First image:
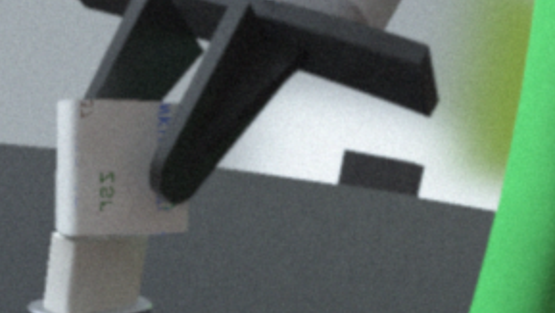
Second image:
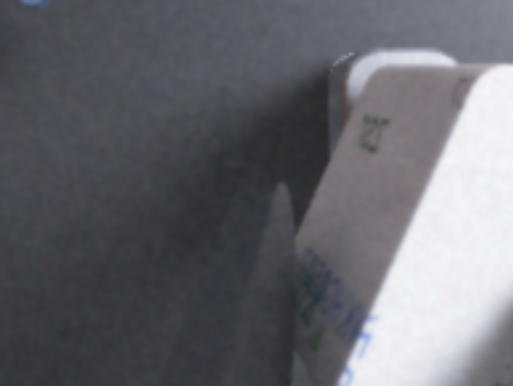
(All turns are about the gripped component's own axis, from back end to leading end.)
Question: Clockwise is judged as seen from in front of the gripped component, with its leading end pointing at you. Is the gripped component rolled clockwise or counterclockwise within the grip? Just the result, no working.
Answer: Counterclockwise
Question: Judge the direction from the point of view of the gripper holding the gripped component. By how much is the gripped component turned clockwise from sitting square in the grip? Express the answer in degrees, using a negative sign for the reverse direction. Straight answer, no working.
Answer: 26
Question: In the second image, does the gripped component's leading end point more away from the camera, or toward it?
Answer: Away
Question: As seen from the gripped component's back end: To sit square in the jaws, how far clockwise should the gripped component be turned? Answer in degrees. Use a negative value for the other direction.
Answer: -26
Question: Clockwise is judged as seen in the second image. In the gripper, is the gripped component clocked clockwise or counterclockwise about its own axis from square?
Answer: Clockwise
